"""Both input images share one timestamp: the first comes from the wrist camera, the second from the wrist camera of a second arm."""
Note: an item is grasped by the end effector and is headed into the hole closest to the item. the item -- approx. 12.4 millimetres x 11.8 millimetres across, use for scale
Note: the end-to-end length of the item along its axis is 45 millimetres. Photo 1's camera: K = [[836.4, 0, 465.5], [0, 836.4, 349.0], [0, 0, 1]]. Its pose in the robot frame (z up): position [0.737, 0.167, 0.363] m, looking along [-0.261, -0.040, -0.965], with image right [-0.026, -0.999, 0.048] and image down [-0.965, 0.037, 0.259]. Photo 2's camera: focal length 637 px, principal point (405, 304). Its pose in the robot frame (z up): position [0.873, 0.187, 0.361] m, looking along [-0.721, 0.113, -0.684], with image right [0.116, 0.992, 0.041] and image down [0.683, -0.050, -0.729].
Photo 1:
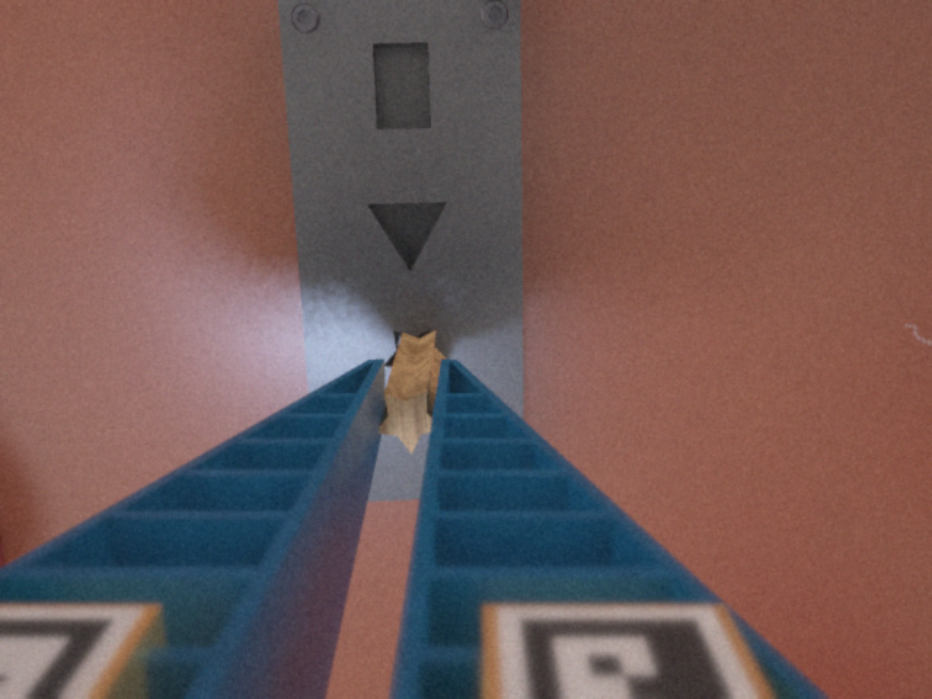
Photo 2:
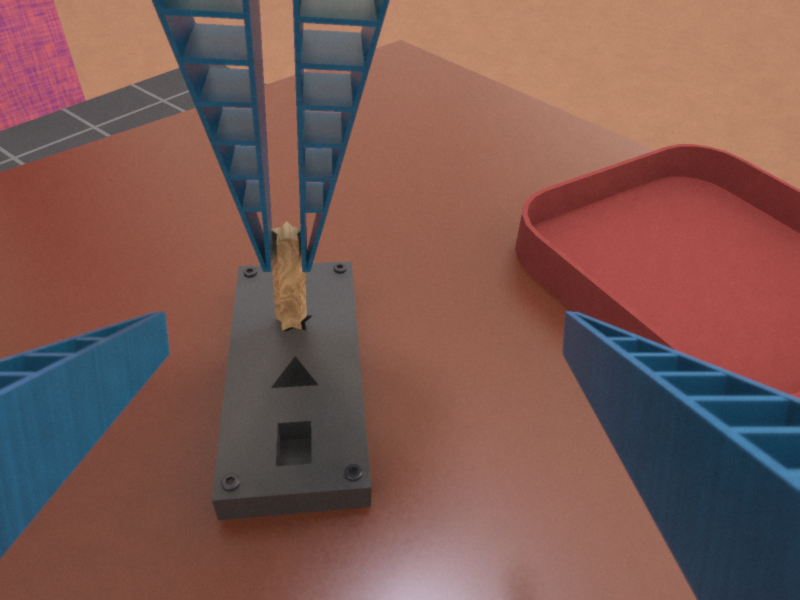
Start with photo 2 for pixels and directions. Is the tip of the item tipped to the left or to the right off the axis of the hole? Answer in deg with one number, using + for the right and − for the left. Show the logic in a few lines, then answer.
Tip at (291, 320)
30 mm back along its center line: (288, 263)
If it were straight, that would be at (284, 263)
The difference has a component of 3.9 px to the right
At about 2.71 px/mm, that's 3.9 / 2.71 = 1.4 mm
Its back end leans asin(1.4 / 30) = 3° that way, so its tip points to the left
Final answer: -3
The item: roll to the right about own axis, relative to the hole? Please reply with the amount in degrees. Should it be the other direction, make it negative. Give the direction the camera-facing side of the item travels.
2
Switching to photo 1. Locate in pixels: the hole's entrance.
(413, 355)
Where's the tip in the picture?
(421, 353)
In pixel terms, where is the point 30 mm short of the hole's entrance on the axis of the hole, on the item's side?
(412, 395)
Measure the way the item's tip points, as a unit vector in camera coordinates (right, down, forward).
[0.00, -0.26, 0.96]
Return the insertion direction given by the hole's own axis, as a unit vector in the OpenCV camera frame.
[-0.05, -0.26, 0.96]
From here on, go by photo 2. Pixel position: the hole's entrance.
(295, 320)
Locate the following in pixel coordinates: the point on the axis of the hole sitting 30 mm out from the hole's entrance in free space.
(289, 263)
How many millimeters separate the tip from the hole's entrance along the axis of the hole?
0.4 mm
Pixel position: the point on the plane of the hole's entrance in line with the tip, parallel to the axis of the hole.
(291, 321)
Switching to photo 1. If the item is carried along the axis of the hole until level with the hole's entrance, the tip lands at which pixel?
(421, 353)
